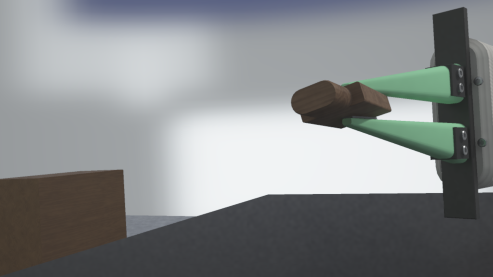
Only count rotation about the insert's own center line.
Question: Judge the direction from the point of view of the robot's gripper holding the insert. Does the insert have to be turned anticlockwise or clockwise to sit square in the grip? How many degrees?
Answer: anticlockwise, 15°
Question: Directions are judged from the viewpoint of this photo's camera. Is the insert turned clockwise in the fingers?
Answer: no
